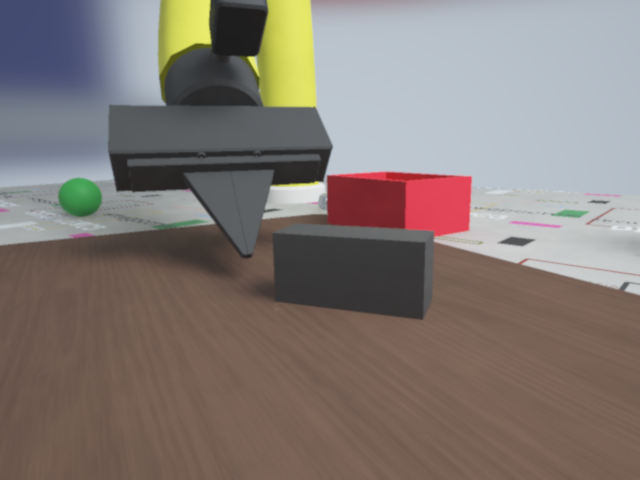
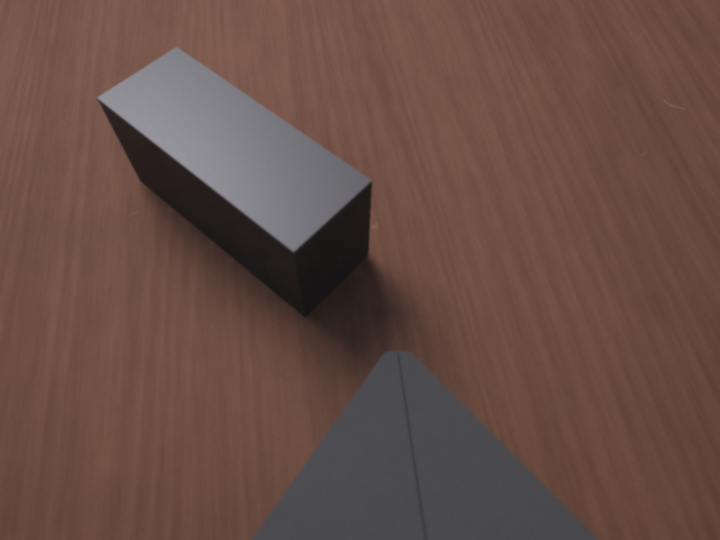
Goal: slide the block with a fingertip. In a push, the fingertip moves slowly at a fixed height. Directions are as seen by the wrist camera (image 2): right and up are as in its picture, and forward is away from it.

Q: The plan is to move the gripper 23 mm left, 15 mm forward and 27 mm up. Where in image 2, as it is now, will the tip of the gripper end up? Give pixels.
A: (305, 243)

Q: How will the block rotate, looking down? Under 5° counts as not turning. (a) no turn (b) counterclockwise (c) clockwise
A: a
